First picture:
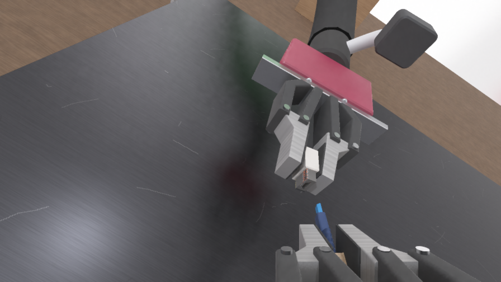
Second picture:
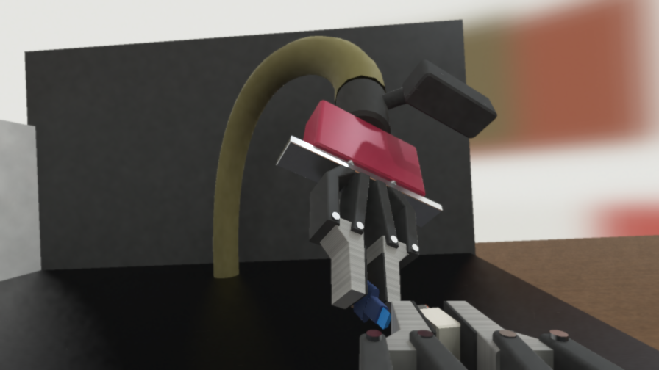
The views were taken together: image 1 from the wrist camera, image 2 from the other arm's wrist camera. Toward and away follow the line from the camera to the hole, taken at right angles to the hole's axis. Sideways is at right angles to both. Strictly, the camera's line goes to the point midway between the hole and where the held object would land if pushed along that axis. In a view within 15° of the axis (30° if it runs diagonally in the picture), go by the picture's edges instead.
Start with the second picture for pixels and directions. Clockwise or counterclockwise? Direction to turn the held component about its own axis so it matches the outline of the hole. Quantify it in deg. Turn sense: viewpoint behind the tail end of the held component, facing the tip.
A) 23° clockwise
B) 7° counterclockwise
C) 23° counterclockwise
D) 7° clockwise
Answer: A

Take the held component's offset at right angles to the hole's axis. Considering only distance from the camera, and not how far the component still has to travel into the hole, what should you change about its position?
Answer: Move it farther from the camera

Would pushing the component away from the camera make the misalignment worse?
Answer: No

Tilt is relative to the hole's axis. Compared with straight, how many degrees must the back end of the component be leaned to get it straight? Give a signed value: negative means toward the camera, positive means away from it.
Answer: +9°

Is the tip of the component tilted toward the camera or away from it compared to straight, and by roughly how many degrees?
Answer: Away from the camera, 9°
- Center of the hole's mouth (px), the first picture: (305, 185)
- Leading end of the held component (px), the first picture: (317, 206)
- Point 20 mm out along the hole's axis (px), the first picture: (305, 216)
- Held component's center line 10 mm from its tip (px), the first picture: (321, 222)
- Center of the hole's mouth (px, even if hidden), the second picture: (418, 321)
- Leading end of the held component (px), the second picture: (388, 321)
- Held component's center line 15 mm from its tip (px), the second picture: (372, 307)
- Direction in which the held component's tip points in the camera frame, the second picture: [0.33, 0.08, -0.94]
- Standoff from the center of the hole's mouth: 9 mm
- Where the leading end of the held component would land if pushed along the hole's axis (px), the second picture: (396, 330)
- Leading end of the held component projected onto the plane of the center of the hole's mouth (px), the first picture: (316, 193)
